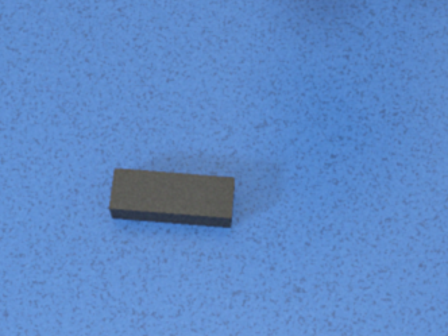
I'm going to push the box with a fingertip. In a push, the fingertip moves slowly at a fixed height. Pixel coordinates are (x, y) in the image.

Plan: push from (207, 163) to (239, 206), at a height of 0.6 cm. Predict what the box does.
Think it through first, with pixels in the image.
In the image, it goes mostly down.
The center of mass is at (173, 198).
The push's line passes right of the center of mass.
Pushing down, right of the center of mass, turns it clockwise.
Answer: It slides, and turns clockwise by about 25° (seen from above).
